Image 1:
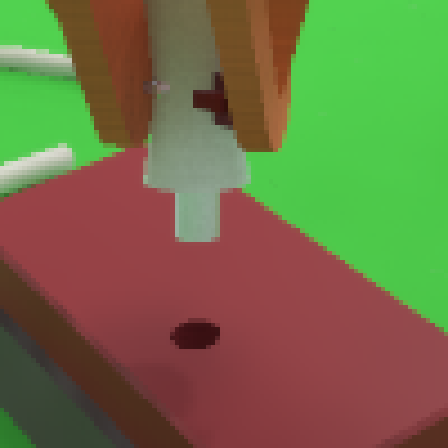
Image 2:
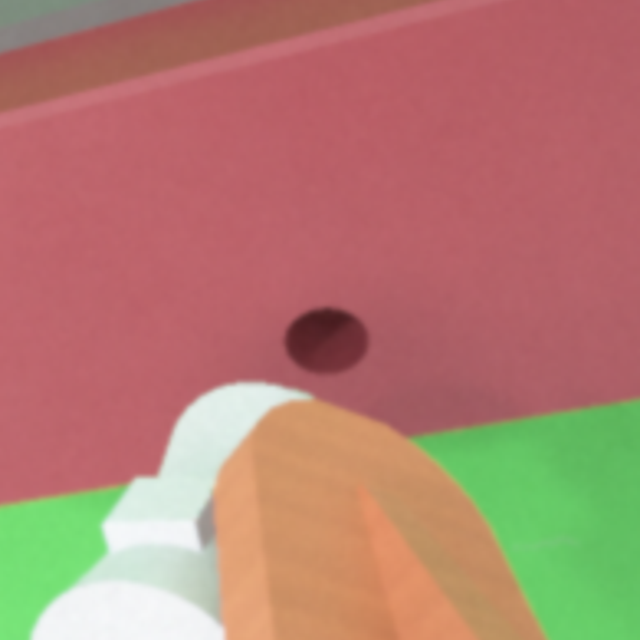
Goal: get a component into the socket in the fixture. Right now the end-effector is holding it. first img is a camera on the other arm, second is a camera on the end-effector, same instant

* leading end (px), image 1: [196, 236]
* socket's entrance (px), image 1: [195, 335]
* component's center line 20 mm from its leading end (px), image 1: [196, 107]
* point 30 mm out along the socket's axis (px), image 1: [178, 172]
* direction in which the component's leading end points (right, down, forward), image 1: [0.03, 1.00, 0.08]
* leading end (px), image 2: [294, 424]
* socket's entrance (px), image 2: [326, 341]
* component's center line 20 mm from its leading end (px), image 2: [226, 545]
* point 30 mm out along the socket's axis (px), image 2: [340, 567]
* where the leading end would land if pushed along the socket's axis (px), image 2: [291, 317]
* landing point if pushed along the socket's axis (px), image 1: [205, 319]

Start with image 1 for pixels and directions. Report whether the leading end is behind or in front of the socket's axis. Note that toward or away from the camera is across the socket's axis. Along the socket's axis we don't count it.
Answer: behind

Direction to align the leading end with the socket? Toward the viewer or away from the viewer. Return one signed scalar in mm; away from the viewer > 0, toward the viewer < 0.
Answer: -4

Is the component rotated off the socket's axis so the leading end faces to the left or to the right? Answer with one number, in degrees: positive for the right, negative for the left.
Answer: -6

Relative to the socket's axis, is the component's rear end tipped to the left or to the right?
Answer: right

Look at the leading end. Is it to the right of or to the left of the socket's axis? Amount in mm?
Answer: right, 2 mm

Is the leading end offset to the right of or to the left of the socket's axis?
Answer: right

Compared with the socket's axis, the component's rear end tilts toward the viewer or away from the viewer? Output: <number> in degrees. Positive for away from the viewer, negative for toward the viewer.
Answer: +18

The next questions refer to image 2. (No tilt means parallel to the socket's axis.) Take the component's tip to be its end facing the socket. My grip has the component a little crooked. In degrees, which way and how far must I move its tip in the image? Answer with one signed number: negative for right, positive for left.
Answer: 15°

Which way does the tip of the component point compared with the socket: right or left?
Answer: Right
